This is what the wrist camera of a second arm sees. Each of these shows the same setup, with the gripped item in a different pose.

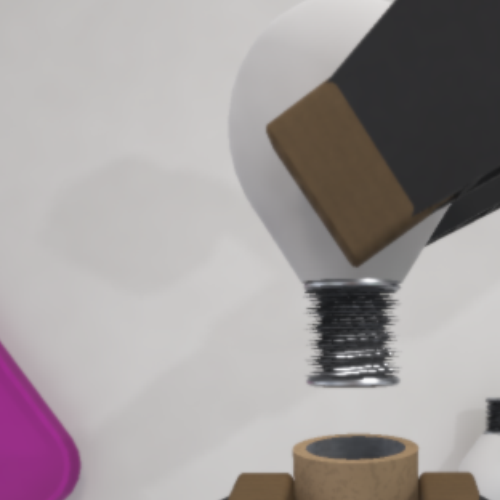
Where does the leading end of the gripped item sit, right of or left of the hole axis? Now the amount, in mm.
Left, 0.2 mm
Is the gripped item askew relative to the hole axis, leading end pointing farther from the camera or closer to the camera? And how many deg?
Closer, 4.0°
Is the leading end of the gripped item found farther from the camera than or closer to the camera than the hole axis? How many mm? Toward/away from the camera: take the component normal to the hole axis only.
0.0 mm

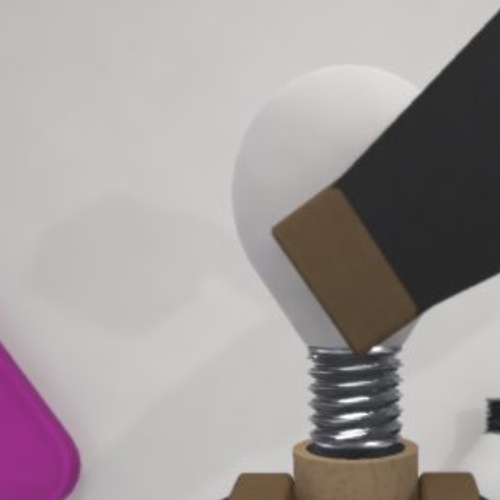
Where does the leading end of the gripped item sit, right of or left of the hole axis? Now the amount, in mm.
Right, 0.1 mm
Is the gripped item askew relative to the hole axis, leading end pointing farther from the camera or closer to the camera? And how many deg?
Closer, 0.2°
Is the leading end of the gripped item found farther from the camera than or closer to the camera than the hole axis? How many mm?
0.0 mm
